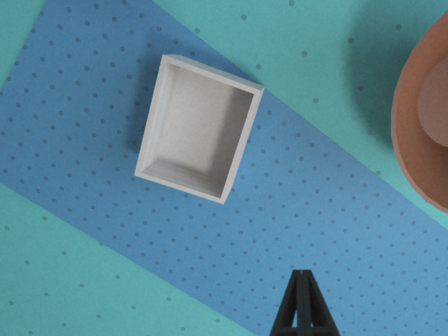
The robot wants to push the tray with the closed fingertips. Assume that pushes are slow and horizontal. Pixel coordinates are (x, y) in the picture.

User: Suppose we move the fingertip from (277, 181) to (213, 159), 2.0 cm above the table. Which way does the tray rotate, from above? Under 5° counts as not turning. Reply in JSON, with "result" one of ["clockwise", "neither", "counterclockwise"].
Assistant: {"result": "clockwise"}
